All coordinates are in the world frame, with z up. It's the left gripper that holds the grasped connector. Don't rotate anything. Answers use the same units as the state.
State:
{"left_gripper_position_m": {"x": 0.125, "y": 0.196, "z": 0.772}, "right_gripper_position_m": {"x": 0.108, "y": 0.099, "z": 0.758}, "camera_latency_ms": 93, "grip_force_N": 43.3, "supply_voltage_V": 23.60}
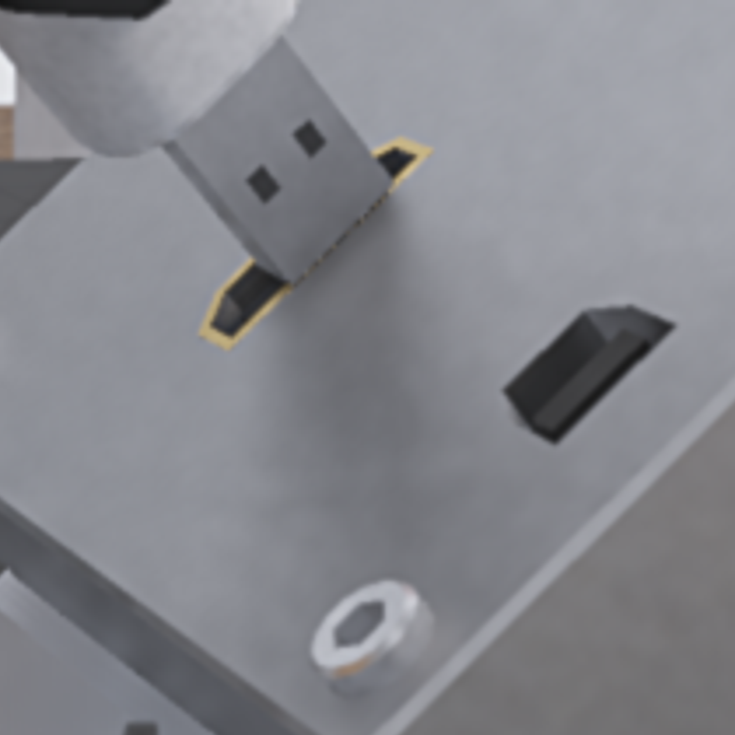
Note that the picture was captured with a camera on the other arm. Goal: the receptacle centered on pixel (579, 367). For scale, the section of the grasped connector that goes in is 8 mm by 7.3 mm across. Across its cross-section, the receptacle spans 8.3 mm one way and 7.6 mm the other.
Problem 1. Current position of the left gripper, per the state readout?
{"x": 0.125, "y": 0.196, "z": 0.772}
